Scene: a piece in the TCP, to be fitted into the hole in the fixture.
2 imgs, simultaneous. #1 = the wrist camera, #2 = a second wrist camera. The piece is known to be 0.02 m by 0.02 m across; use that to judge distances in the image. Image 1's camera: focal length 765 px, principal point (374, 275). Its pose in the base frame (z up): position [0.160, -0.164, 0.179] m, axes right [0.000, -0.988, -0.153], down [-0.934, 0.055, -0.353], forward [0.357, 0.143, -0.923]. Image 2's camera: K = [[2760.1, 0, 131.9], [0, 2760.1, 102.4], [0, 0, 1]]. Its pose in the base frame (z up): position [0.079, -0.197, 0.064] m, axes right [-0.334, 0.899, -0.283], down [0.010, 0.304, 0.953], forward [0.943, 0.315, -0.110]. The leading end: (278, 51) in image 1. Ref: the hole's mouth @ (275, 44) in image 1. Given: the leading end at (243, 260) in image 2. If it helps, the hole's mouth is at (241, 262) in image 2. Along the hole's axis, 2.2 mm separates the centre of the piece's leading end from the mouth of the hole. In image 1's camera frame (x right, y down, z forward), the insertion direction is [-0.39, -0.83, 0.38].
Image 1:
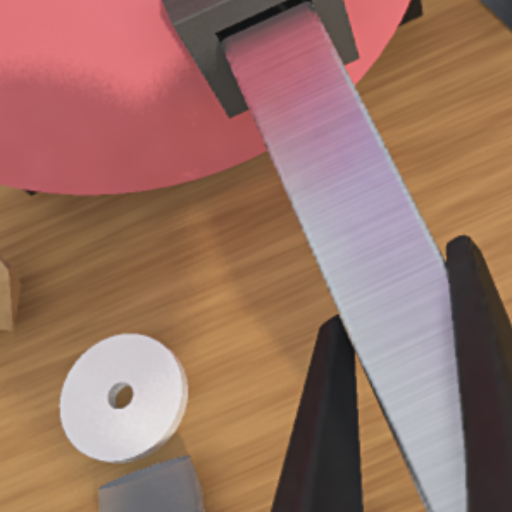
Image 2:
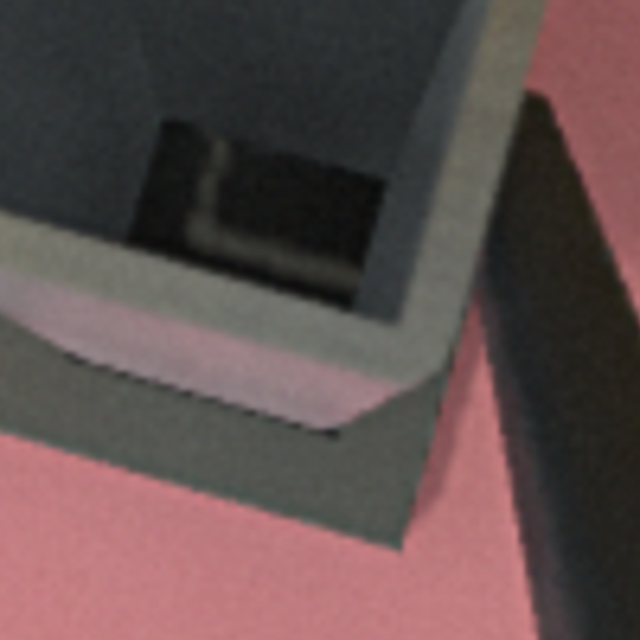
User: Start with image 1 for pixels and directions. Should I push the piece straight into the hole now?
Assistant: Yes. It's lined up and straight, so push it straight in.

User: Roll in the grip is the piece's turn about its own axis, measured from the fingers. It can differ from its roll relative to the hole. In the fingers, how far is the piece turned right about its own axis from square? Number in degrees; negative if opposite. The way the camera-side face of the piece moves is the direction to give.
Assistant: 21
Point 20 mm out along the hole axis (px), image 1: (309, 115)
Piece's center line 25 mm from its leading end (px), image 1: (322, 143)
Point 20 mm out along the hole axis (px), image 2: (237, 240)
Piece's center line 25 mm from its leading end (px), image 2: (239, 231)
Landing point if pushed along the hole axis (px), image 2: (243, 262)
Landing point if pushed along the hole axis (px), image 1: (275, 44)
